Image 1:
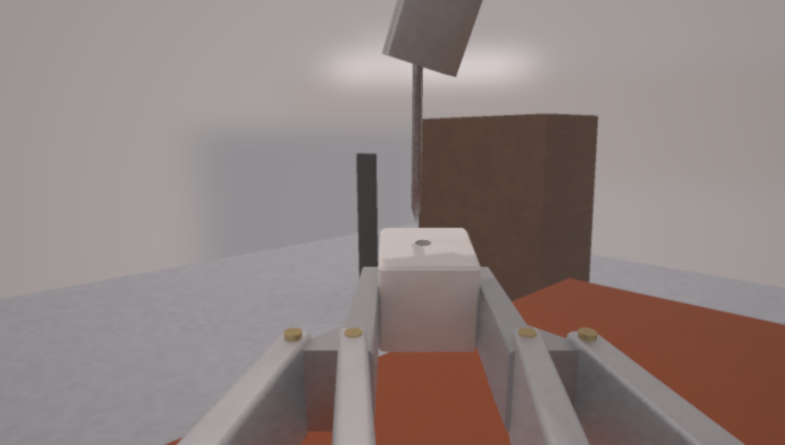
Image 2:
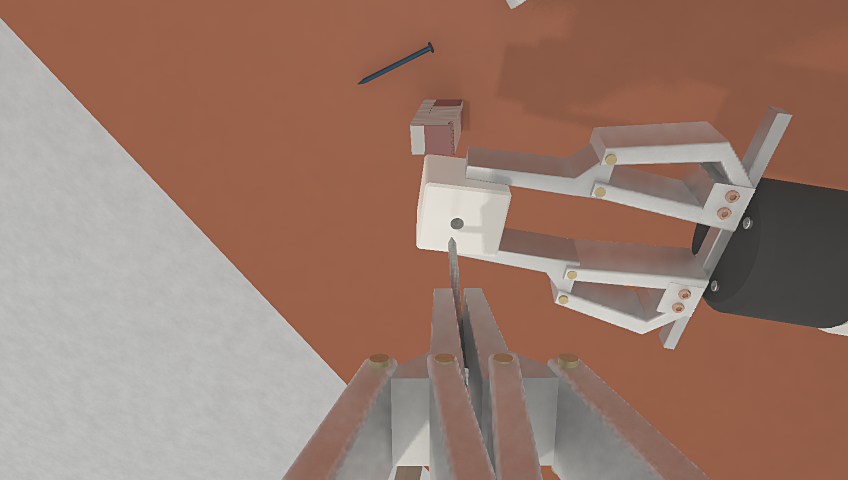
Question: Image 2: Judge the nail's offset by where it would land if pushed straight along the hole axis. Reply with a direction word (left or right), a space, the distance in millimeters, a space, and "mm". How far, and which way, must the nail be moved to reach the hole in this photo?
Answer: right 3 mm
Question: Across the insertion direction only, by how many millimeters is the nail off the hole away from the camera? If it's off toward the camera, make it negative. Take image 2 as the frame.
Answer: +2 mm
